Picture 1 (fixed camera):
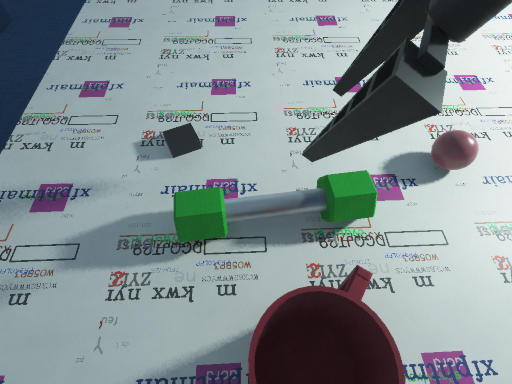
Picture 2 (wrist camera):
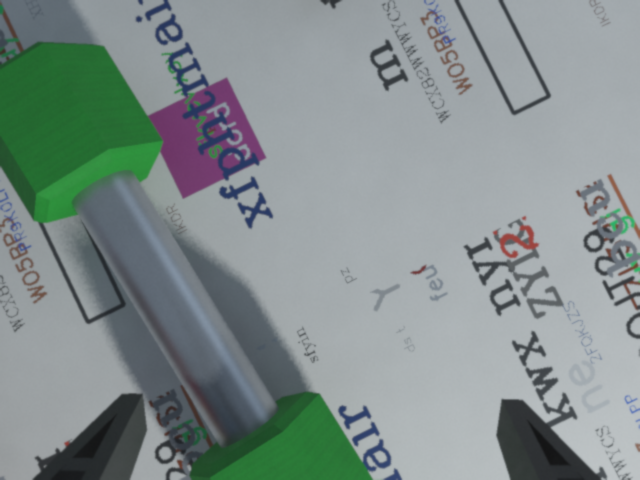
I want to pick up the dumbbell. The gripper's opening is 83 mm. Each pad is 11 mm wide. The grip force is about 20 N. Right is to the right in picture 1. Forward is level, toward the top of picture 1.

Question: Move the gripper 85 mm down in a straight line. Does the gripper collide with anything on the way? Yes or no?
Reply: Yes
